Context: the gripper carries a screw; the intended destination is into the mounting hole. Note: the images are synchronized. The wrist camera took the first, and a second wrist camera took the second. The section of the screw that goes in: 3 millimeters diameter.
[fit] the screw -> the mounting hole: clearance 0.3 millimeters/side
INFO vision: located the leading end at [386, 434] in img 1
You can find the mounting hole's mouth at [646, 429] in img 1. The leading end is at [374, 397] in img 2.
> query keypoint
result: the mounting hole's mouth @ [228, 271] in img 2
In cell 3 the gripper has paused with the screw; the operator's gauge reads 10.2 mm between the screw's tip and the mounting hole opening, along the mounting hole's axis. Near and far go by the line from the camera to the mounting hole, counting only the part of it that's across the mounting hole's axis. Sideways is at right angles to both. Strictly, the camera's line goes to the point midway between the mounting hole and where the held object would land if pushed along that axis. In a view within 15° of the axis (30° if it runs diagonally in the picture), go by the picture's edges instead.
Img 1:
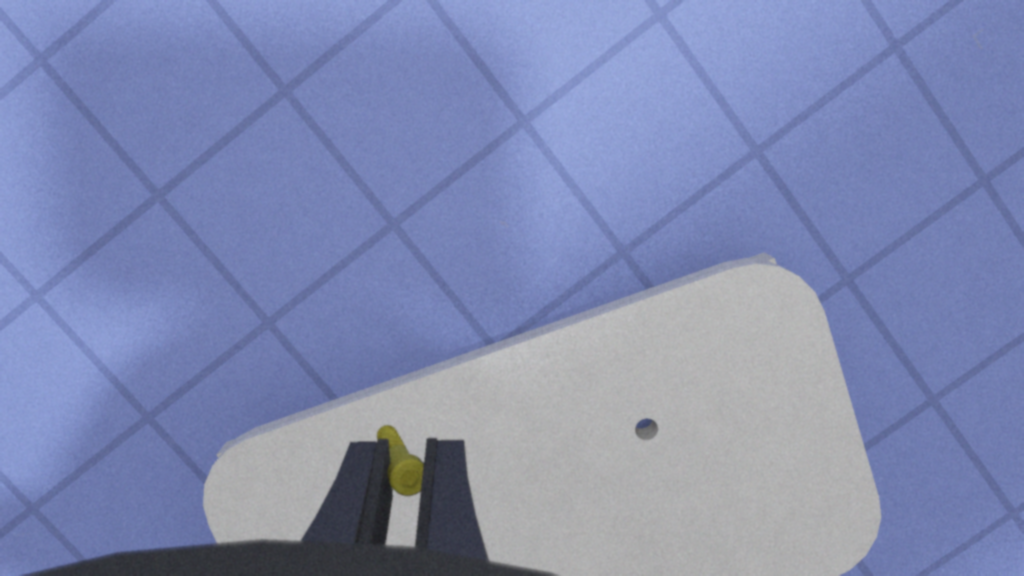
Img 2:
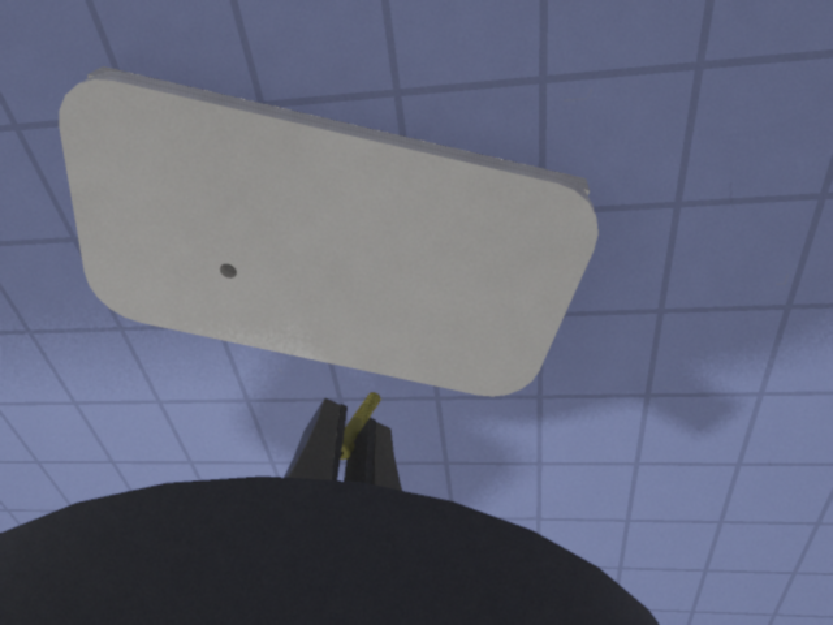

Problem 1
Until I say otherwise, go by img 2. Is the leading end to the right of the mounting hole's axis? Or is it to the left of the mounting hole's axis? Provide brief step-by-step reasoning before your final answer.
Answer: Leading end at [374, 397], mounting hole at [228, 271]
Gap along the axis ≈ 10.2 mm
Pushed straight in, it lands at [381, 363]
Its miss has a component of 176.6 px right
Scale that way ≈ 4.82 px/mm
Offset = 176.6 / 4.82 = 36.6 mm
Answer: Right
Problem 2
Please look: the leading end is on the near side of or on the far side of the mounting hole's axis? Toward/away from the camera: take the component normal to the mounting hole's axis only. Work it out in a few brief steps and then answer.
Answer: Img 2: leading end at [374, 397], mounting hole at [228, 271]
Img 1: leading end at [386, 434], mounting hole at [646, 429]
Let g be the gap along the axis, d the offset away from img 2's camera, and s the offset to the right in img 2
s ≈ 36.6 mm
In img 2 it looks 6.9 mm out along the axis: 0.64 g + 0.74 d - 0.17 s = 6.9
In img 1 it looks -13.5 mm out along the axis: 0.39 g - 0.88 d - 0.26 s = -13.5
Solving: g = 10.1 mm, d = 9.0 mm
Answer: Far side
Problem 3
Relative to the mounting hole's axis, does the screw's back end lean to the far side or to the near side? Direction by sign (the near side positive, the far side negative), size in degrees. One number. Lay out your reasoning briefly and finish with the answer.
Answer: If it were straight, the screw would be seen about 46° from end-on
It's seen about 45° from end-on
Its back end leans 46 - 45 = 1° to the near side, so its leading end points to the far side
Answer: 1
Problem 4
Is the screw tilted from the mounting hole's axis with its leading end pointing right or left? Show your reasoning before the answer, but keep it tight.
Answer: Leading end at [374, 397]
10 mm back along its center line: [353, 427]
If it were straight, that would be at [366, 434]
The difference has a component of 14.4 px left
At about 5.14 px/mm, that's 14.4 / 5.14 = 2.8 mm
Its back end leans asin(2.8 / 10) = 16° that way, so its leading end points right
Answer: Right
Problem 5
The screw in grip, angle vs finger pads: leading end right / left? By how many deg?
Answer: Right, 16 degrees
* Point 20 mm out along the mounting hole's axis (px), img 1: [672, 485]
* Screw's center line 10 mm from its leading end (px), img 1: [399, 459]
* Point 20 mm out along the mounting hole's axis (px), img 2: [188, 333]
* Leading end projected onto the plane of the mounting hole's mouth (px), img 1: [394, 409]
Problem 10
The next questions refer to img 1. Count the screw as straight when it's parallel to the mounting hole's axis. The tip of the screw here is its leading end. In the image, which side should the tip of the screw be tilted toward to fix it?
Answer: Right
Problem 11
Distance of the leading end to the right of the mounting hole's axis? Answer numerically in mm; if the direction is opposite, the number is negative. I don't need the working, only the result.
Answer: -37.2
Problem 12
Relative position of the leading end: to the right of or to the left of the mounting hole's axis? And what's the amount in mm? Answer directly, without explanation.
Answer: Left, 37.2 mm
